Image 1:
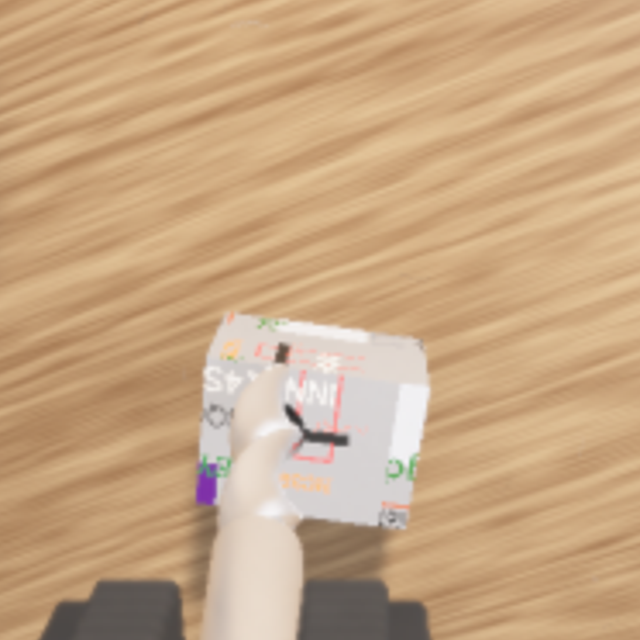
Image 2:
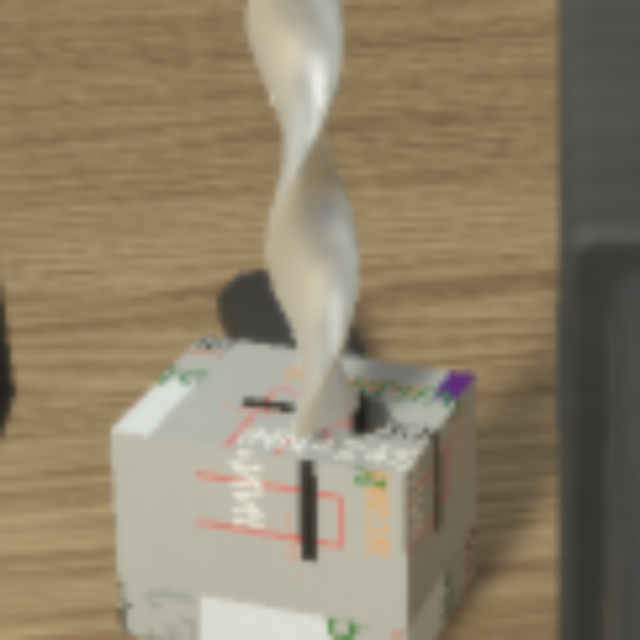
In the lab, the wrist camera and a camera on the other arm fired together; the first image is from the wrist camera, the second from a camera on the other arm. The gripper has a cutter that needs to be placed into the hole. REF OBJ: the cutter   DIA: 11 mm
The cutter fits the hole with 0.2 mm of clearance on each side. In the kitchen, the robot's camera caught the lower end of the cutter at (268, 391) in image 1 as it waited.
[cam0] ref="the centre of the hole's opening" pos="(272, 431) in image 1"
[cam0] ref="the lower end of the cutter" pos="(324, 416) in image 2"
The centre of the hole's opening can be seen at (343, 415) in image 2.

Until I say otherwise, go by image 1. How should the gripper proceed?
Swing the cutter's back end 4° to the left, pivoting on its leading end. Shift the cutter 2.1 mm to the right and 8.3 mm away from the viewer. Then slide it straight in.
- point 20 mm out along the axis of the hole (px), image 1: (261, 477)
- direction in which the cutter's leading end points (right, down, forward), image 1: [-0.06, -0.49, 0.87]
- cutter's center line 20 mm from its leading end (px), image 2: (312, 258)
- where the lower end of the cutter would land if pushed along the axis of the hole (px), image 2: (325, 449)
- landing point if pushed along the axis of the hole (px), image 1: (270, 383)
